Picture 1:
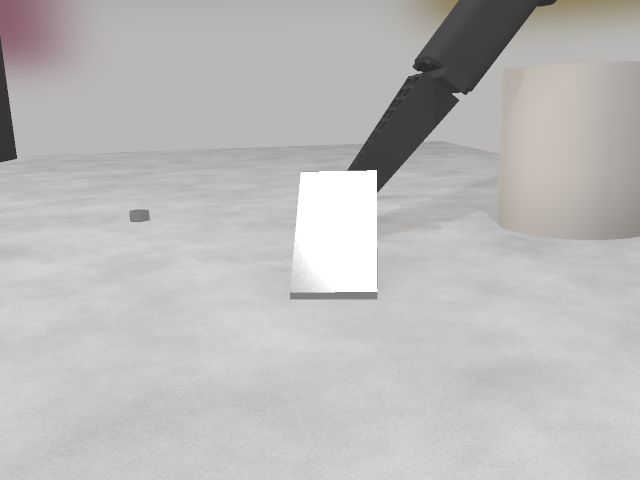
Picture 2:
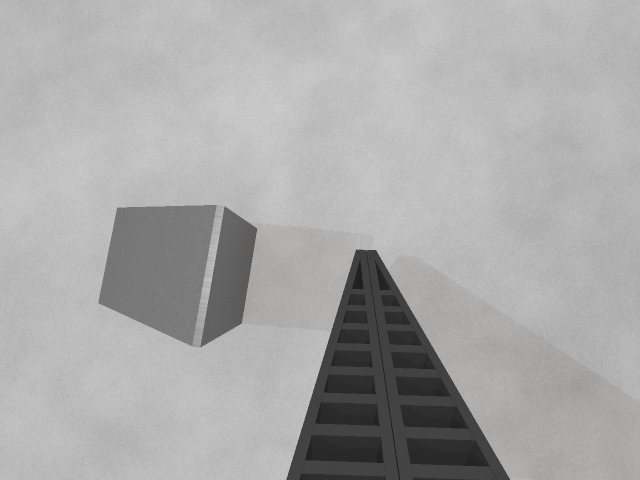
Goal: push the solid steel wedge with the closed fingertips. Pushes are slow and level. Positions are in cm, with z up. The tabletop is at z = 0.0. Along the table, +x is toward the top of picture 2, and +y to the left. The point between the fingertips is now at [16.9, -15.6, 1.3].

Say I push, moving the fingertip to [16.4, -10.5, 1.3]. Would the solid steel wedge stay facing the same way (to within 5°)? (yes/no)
no

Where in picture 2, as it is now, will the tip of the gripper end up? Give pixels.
[207, 284]

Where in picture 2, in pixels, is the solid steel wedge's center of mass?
[184, 267]

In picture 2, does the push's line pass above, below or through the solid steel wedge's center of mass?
Below it

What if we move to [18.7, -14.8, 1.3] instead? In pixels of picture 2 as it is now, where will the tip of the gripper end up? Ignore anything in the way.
[339, 213]

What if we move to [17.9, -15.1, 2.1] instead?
[350, 235]
